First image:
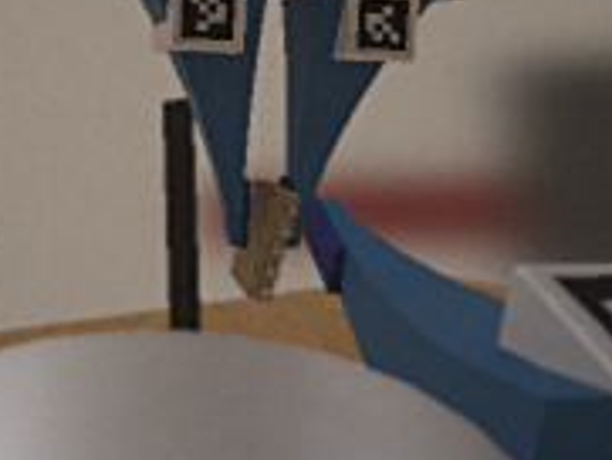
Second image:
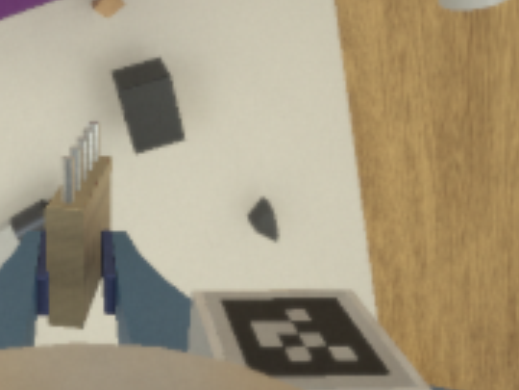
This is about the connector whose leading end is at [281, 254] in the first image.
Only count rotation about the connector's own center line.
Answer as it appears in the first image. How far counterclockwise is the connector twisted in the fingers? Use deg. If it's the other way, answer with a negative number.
-13

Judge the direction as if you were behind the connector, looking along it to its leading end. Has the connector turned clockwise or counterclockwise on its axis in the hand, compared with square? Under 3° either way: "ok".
Counterclockwise

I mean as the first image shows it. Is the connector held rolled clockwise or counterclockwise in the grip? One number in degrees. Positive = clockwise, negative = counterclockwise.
+13

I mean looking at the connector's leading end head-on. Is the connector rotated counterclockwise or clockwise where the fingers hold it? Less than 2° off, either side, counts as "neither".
Clockwise
